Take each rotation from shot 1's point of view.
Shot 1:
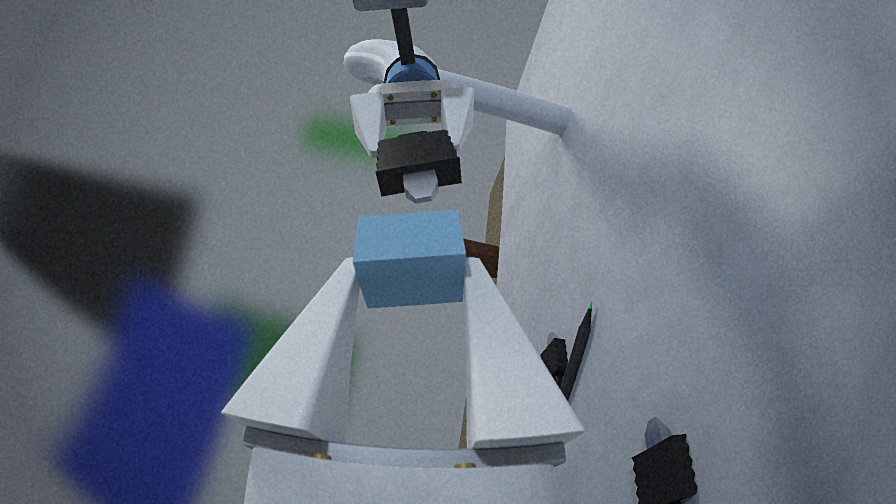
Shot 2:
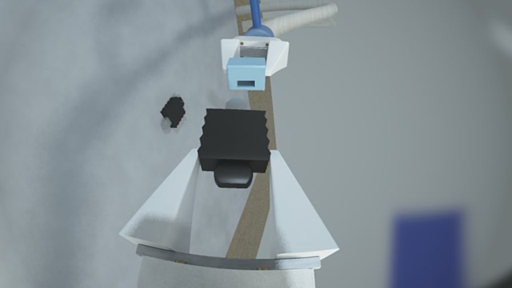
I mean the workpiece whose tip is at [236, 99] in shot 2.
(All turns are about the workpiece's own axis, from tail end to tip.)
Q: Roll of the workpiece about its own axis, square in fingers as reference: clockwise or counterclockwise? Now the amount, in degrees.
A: counterclockwise, 5 degrees
